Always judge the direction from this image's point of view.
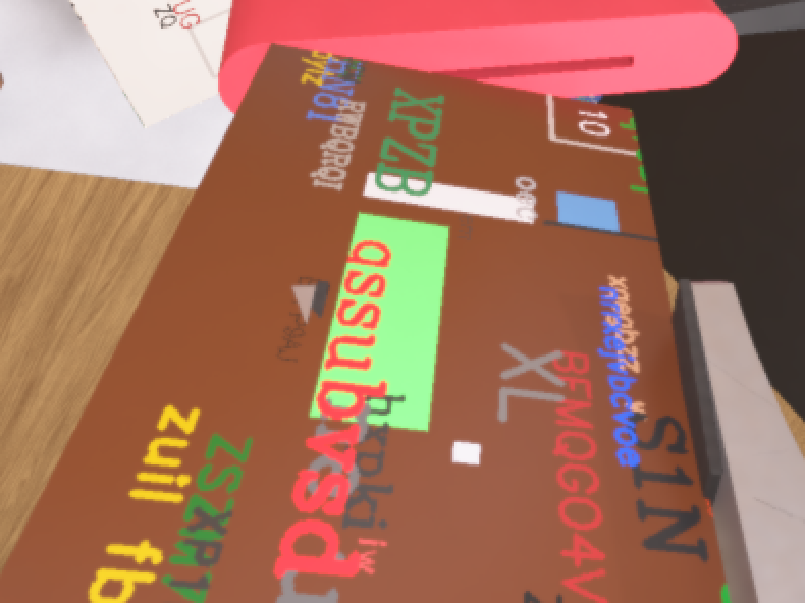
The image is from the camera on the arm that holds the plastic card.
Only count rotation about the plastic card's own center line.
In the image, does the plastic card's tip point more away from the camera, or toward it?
away
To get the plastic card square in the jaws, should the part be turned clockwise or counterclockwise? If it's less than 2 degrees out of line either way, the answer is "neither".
counterclockwise
